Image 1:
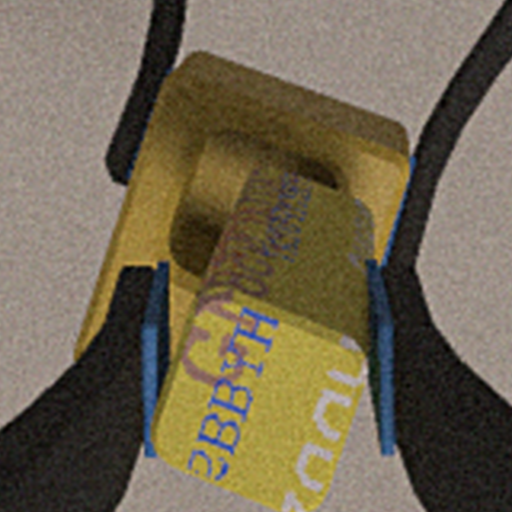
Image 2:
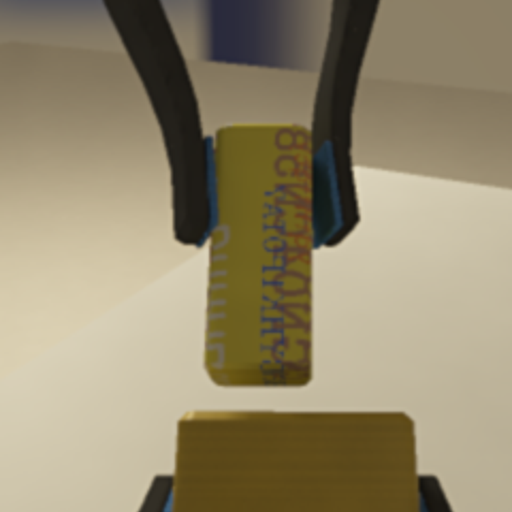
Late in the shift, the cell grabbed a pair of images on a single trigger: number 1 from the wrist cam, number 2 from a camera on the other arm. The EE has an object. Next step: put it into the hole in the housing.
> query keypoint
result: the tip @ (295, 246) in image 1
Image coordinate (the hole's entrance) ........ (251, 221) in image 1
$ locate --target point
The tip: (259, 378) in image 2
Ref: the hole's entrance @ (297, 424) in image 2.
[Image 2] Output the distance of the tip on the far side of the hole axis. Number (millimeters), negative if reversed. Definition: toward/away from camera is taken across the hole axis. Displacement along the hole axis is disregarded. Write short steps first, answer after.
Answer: Image 2: tip at (259, 378), hole at (297, 424)
Image 1: tip at (295, 246), hole at (251, 221)
Let g be the gap along the axis, d the offset away from image 2's camera, and s the offset to the right in image 2
s ≈ -7.8 mm
In image 2 it looks 8.8 mm out along the axis: 0.99 g - 0.13 d = 8.8
In image 1 it looks 1.0 mm out along the axis: 0.32 g + 0.95 d + 0.05 s = 1.0
Solving: g = 8.7 mm, d = -1.5 mm
Answer: -1.5
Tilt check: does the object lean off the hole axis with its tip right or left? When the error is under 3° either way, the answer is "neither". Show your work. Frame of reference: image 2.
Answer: Tip at (259, 378)
50 mm back along its center line: (264, 156)
If it were straight, that would be at (264, 156)
The difference has a component of 0.0 px right
At about 4.39 px/mm, that's 0.0 / 4.39 = 0.0 mm
Its back end leans asin(0.0 / 50) = 0° that way
Answer: neither
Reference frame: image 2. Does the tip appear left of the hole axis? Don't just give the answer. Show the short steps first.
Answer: Tip at (259, 378), hole at (297, 424)
Gap along the axis ≈ 8.6 mm
Pushed straight in, it lands at (258, 422)
Its miss has a component of 39.1 px left
Scale that way ≈ 5.02 px/mm
Offset = 39.1 / 5.02 = 7.8 mm
Answer: Yes
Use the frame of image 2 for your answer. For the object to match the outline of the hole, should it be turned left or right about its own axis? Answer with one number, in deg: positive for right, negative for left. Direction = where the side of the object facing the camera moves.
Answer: 1
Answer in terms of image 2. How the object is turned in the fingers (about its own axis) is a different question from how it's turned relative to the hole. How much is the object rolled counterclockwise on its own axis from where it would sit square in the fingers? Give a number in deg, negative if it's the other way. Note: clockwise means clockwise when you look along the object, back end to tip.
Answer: -20
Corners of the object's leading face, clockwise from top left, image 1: (256, 164), (374, 210), (333, 328), (216, 281)
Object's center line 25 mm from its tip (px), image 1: (280, 308)
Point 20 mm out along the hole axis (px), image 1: (235, 264)
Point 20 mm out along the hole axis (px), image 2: (298, 325)
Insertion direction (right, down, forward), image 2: [0.00, 0.91, -0.42]
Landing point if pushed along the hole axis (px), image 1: (299, 228)
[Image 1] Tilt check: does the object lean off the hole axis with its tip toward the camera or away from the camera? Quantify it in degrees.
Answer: 0°
